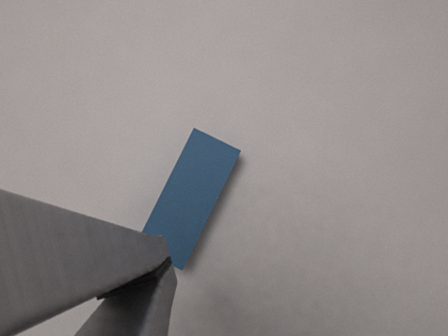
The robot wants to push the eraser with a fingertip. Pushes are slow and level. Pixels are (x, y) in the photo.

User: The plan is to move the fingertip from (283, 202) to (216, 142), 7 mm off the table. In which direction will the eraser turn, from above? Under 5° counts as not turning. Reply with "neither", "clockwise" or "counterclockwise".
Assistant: counterclockwise
